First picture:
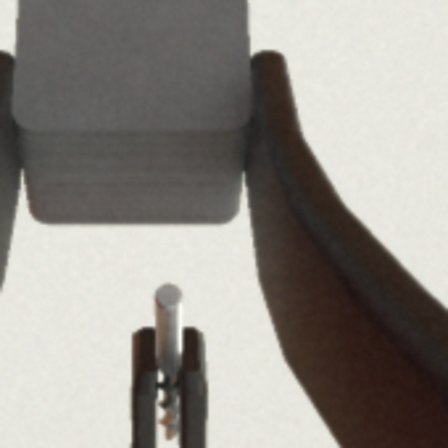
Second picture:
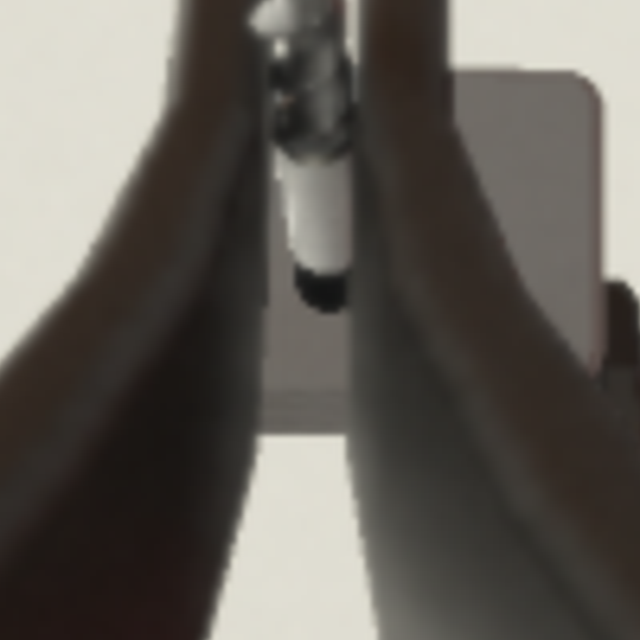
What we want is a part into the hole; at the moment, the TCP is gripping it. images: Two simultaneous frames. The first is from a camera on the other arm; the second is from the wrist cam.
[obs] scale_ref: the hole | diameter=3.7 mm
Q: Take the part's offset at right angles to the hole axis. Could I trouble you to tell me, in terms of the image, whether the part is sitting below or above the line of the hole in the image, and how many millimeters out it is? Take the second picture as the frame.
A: Below, 3 mm
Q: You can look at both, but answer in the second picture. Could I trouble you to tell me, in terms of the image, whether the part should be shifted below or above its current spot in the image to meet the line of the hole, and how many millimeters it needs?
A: Above, 3 mm
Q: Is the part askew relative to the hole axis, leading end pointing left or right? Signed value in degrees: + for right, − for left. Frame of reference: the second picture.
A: +1
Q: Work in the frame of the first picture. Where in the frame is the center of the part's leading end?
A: (168, 295)
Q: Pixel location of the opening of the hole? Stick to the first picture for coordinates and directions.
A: (171, 176)
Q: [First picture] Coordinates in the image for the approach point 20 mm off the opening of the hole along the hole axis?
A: (168, 257)
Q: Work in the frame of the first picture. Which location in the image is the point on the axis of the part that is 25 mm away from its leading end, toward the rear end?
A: (169, 369)
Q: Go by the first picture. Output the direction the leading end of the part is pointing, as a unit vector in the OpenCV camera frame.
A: [-0.01, -0.49, -0.87]
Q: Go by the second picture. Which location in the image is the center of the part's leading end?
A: (327, 238)
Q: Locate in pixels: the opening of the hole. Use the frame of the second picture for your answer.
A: (330, 276)
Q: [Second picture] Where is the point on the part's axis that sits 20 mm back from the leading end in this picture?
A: (316, 142)
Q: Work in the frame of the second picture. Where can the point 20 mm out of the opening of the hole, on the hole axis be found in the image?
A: (328, 201)
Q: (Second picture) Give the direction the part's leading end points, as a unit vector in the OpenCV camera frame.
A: [0.00, 0.23, 0.97]
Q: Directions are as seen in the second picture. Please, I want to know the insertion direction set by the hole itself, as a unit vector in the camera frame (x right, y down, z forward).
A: [-0.01, 0.23, 0.97]
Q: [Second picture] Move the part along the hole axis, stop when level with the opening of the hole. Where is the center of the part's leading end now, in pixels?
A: (330, 327)
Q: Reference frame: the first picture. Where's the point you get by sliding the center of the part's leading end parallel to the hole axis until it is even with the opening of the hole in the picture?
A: (171, 200)
